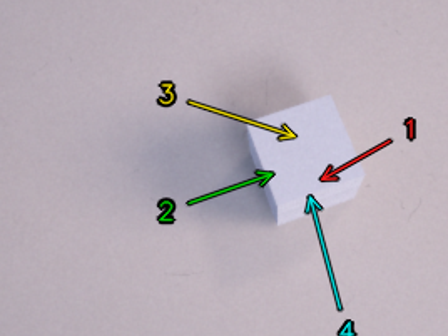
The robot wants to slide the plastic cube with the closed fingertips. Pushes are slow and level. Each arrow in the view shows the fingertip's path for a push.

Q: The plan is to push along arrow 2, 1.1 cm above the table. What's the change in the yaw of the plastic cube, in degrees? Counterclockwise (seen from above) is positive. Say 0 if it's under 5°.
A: 0

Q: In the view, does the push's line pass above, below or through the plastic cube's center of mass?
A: Through it

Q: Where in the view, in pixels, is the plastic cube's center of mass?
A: (303, 162)

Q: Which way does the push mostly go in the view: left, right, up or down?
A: right

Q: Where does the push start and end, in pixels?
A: From (188, 203) to (271, 174)
